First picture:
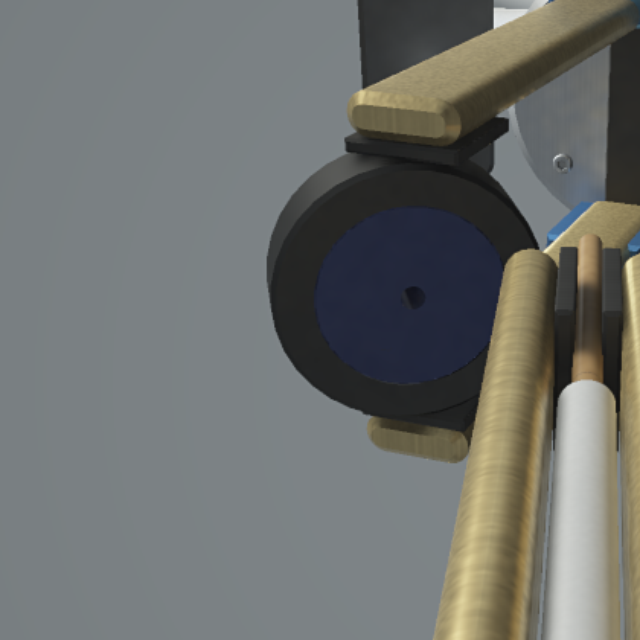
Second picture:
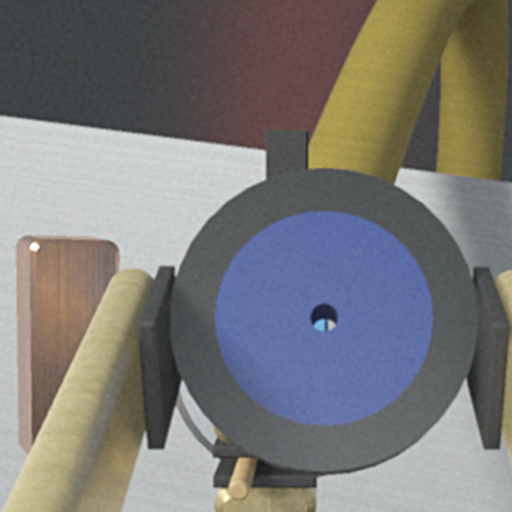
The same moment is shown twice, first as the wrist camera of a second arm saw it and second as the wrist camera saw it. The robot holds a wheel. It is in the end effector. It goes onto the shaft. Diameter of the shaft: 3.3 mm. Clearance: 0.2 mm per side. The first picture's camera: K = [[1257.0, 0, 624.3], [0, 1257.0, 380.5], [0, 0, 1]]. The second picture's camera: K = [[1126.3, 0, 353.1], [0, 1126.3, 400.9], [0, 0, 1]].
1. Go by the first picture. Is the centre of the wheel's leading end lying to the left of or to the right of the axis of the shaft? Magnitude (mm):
left, 23.4 mm
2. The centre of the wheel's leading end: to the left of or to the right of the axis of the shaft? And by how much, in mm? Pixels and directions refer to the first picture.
left, 23.4 mm
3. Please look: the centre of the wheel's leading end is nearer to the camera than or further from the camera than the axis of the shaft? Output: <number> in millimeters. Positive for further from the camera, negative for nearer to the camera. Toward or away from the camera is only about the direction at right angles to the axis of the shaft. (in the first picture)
+18.6
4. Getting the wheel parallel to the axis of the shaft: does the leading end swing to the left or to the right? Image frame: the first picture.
left
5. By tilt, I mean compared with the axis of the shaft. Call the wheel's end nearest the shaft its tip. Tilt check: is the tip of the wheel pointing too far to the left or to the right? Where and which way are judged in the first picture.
right
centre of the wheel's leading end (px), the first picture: (413, 298)
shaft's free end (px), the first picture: (590, 244)
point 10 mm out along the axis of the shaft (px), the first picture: (591, 220)
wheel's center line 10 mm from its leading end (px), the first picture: (403, 273)
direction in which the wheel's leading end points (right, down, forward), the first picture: [0.30, 0.44, -0.85]
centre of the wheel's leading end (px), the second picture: (325, 332)
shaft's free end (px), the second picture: (238, 491)
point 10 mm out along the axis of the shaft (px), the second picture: (233, 507)
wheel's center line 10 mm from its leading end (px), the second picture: (324, 319)
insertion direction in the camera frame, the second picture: [-0.03, -0.17, 0.99]
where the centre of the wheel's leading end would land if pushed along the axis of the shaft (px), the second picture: (325, 324)
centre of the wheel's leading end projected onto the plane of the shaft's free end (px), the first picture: (402, 329)
